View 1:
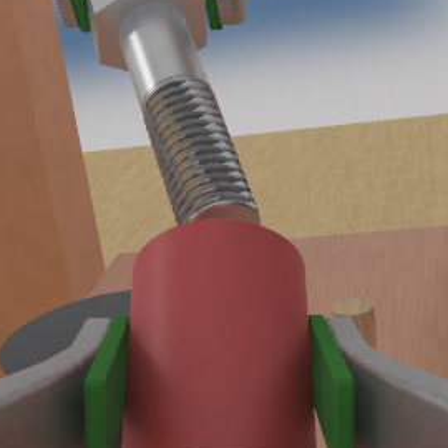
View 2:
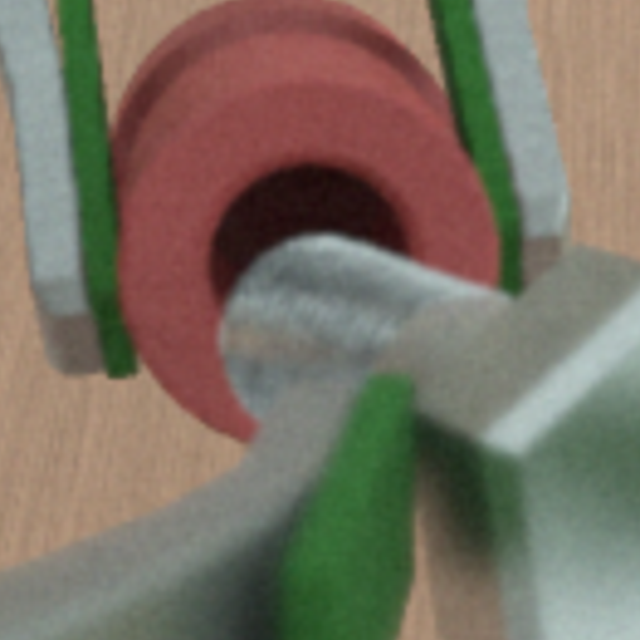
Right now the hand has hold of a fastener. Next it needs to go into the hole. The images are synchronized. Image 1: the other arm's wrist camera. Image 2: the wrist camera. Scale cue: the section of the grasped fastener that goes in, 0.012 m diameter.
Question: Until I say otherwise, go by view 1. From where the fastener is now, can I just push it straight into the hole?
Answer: No. Tilt the fastener's tail end 15° to the right, pivoting on its tip. Move the fastener 0.5 mm to the left and 2.6 mm nearer to the camera. Then push it straight in.
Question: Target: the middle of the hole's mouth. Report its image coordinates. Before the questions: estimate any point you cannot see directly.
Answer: [219, 272]
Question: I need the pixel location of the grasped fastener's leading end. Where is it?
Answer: [222, 231]
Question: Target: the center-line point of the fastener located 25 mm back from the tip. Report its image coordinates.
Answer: [181, 113]
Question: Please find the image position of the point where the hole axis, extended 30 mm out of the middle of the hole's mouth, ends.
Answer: [218, 114]
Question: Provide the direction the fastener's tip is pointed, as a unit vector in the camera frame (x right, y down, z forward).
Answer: [0.27, 0.71, -0.65]
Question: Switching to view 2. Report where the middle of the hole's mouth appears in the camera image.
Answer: [310, 265]
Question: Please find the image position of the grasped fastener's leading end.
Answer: [314, 335]
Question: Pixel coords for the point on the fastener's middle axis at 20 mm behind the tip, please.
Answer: [427, 387]
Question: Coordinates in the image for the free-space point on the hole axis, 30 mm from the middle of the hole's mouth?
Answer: [334, 351]
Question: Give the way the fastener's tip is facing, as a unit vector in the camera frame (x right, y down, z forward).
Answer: [-0.42, -0.05, 0.91]
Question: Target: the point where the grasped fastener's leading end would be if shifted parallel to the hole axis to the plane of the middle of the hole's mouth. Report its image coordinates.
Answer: [308, 309]
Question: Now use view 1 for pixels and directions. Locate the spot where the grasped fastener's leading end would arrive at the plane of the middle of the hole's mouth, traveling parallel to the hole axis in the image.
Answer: [222, 284]
